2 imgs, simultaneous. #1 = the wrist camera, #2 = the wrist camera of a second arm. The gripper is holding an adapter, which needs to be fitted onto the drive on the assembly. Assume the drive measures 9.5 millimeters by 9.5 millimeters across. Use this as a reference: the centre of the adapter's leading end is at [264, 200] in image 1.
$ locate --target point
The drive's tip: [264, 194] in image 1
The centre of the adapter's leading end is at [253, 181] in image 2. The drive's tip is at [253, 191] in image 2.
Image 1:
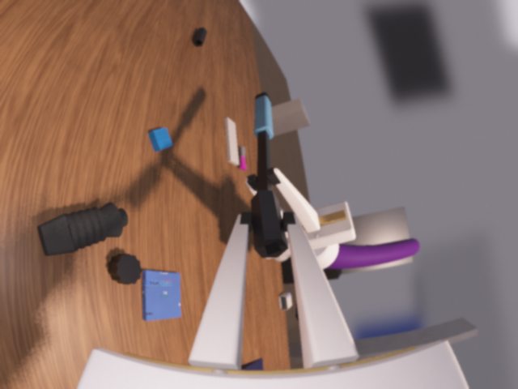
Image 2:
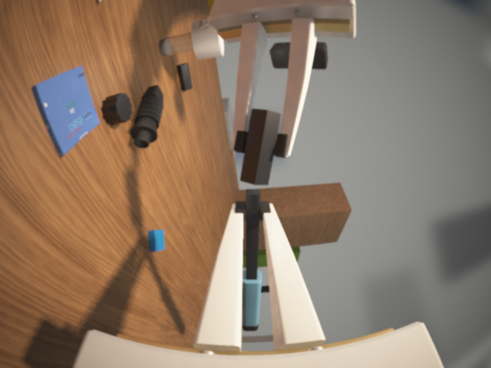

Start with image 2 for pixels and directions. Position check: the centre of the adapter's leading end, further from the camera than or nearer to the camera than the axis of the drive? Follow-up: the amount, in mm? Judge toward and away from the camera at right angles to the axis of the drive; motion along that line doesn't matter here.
further, 1.3 mm

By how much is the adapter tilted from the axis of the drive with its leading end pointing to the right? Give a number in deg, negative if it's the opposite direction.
-9

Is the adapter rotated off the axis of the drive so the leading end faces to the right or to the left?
left

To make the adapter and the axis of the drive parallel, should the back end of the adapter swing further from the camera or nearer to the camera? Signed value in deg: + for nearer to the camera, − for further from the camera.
9
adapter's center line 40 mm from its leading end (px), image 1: [270, 240]
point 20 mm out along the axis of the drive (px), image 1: [264, 215]
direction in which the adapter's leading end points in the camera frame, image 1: [-0.08, -0.62, 0.78]
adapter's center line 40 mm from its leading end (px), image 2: [264, 121]
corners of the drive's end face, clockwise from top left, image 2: [245, 188], [259, 188], [260, 194], [245, 194]
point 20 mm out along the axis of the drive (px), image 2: [253, 162]
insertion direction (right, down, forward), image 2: [0.00, 0.93, 0.36]
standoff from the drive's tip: 6.8 mm
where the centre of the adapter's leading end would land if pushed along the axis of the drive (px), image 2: [253, 190]
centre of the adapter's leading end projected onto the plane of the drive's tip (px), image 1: [264, 193]
